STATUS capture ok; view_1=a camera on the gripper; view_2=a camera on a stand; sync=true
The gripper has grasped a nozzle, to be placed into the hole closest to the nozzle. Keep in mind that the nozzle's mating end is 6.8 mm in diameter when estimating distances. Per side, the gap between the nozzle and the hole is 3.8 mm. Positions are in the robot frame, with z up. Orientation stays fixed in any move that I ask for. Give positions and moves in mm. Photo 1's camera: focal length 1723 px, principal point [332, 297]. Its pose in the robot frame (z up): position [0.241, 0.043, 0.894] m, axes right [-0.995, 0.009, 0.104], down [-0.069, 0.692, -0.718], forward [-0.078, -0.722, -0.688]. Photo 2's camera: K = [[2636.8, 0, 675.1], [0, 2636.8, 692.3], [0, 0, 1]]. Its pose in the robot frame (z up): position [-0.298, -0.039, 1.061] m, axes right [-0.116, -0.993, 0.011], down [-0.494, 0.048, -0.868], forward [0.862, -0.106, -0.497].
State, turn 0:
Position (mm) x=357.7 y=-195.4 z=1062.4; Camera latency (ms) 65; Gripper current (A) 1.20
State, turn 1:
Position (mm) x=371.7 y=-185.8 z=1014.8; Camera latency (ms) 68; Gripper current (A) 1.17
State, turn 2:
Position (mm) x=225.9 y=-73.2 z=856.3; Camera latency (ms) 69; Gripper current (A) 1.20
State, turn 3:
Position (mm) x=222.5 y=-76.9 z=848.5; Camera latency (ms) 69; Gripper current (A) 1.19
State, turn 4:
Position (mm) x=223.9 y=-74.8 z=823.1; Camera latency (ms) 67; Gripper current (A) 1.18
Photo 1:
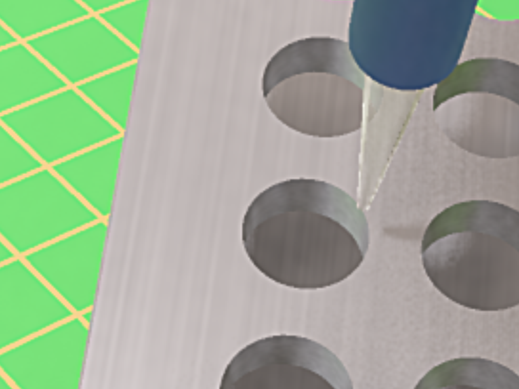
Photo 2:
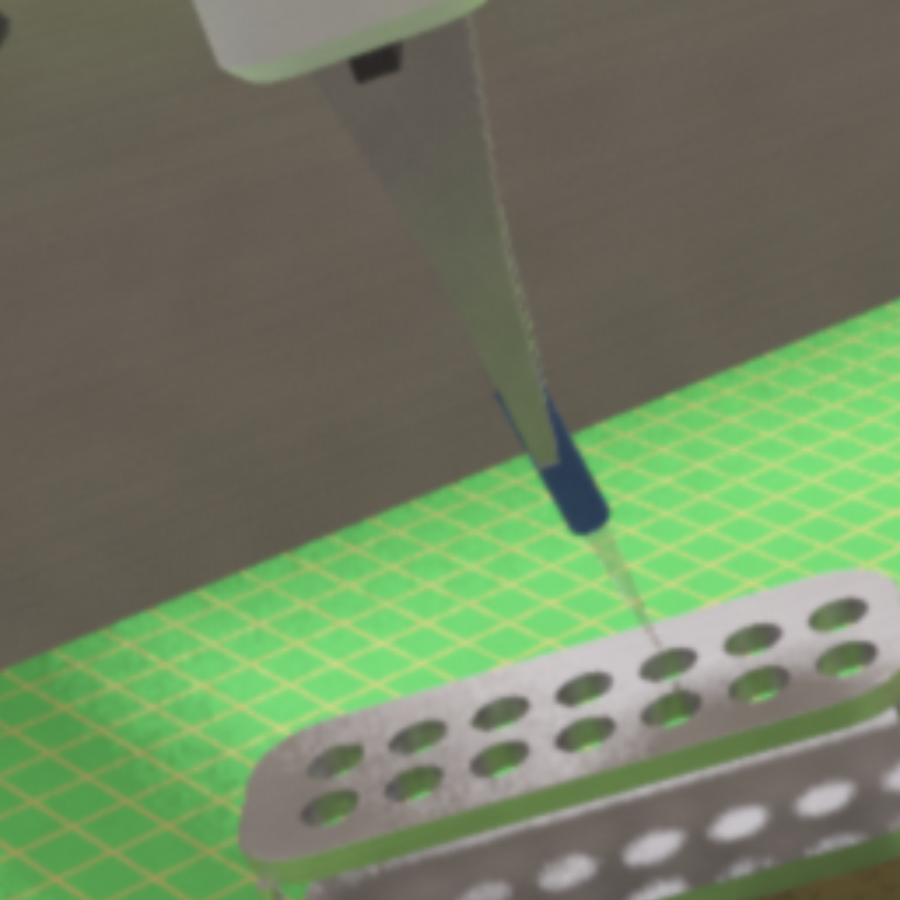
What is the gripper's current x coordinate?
223.9 mm

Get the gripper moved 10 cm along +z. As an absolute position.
x=223.9 y=-74.8 z=923.1

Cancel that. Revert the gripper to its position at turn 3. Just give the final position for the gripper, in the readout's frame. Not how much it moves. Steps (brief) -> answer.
Now at x=223.9 y=-74.8 z=823.1
Move by x=-1.4 y=-2.1 z=25.4
x: 223.9 - 1.4 = 222.5
y: -74.8 - 2.1 = -76.9
z: 823.1 + 25.4 = 848.5
Final answer: x=222.5 y=-76.9 z=848.5

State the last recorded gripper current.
1.18 A

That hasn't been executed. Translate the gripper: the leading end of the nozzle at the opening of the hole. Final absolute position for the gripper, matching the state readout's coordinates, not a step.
x=229.7 y=-76.8 z=816.8
